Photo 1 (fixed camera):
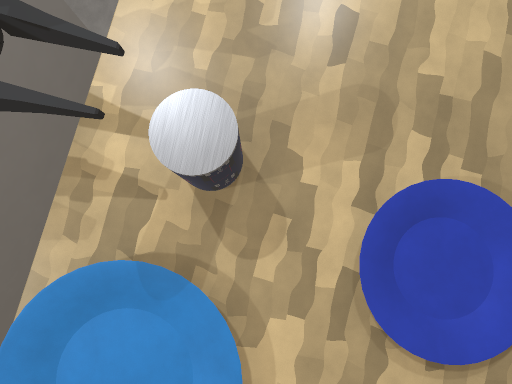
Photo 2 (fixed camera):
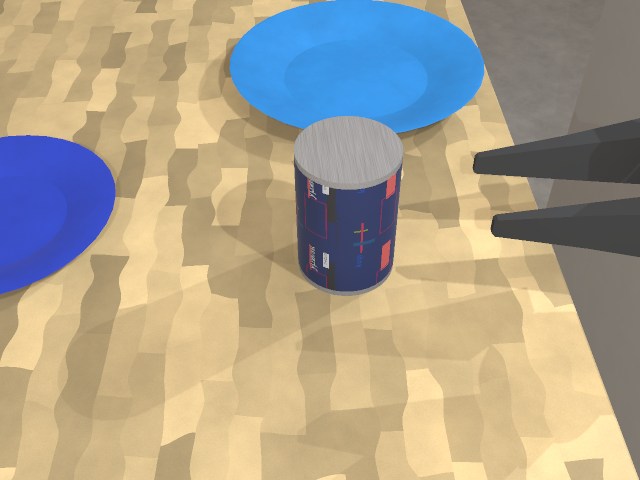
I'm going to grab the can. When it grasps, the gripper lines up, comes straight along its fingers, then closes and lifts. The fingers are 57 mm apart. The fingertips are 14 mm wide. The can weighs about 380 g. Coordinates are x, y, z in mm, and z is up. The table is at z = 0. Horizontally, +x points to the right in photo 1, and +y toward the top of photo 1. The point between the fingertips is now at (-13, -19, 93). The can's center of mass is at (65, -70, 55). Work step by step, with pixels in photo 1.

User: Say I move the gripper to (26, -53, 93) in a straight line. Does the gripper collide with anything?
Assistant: Path of the gripper's tip: (111, 81) to (153, 117)
Height above the table: 93 mm to 93 mm
Nothing is in the way.
Answer: No
